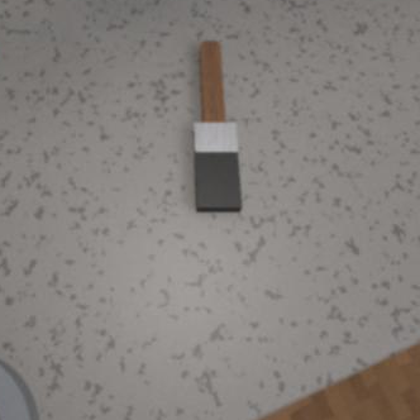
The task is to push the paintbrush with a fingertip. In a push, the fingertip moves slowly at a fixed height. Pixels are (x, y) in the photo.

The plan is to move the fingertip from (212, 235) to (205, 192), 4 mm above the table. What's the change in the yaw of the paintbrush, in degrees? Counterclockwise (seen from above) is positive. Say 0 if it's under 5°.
0
